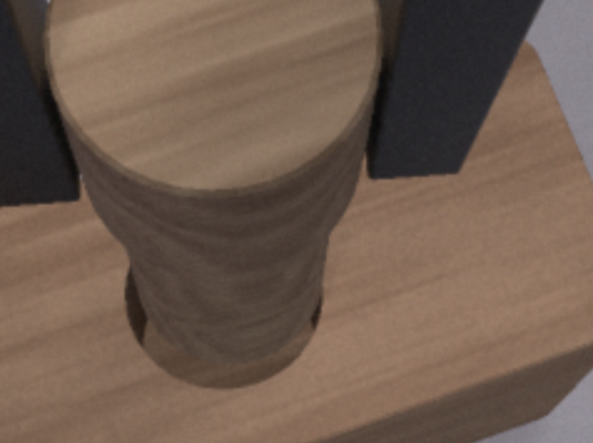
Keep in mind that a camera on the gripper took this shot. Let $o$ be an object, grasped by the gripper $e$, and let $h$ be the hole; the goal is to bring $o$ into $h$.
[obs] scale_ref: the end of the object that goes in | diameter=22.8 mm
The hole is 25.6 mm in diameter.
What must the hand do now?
It's lined up and straight, so push it straight in.
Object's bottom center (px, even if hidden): (230, 278)
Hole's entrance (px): (223, 292)
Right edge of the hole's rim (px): (322, 284)
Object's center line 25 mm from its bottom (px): (225, 211)
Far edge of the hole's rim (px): (215, 199)
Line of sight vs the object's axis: 17 degrees
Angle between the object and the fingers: 0 degrees
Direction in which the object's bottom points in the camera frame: [-0.01, 0.20, 0.98]
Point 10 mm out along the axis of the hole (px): (221, 269)
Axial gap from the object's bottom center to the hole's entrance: 7 mm
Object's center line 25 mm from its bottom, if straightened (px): (224, 210)
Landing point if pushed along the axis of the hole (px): (231, 295)
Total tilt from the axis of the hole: 0 degrees
